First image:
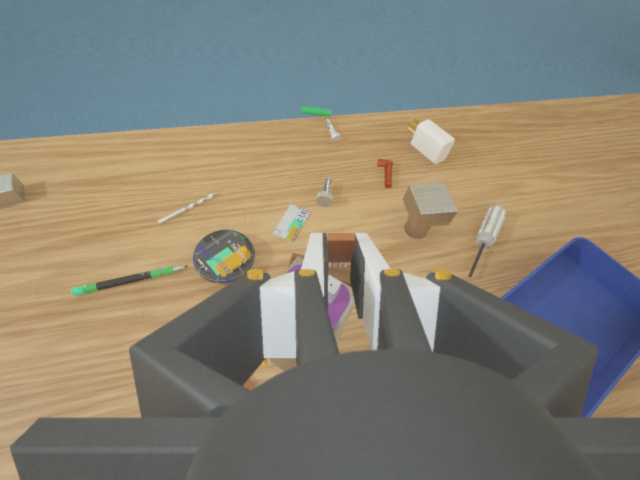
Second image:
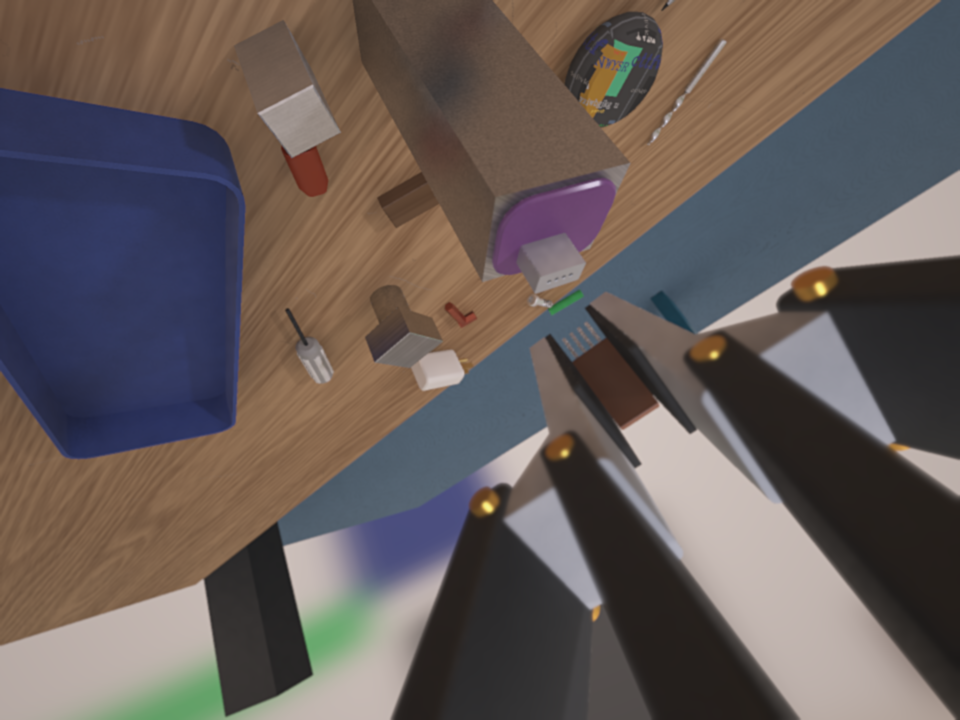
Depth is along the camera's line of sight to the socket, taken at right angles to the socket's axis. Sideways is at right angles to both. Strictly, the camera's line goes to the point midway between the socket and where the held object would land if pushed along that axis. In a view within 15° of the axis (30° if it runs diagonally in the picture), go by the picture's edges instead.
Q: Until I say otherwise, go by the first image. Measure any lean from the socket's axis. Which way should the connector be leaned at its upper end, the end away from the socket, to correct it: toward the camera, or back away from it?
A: Back away from it
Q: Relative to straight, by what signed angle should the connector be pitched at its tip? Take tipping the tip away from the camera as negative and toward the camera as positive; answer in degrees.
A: +7°
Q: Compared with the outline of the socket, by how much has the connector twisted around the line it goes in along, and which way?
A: Anticlockwise, 32°.
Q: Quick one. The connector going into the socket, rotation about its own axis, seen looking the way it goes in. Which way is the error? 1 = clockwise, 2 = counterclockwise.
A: 2
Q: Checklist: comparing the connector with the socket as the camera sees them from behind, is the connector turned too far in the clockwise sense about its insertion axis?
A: No
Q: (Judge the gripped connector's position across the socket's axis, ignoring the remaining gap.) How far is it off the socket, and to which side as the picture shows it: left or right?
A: 5 mm to the right
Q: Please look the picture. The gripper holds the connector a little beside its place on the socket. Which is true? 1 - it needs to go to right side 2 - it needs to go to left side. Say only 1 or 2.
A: 2
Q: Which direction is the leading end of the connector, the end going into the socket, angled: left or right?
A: right
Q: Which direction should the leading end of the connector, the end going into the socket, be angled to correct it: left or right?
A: left
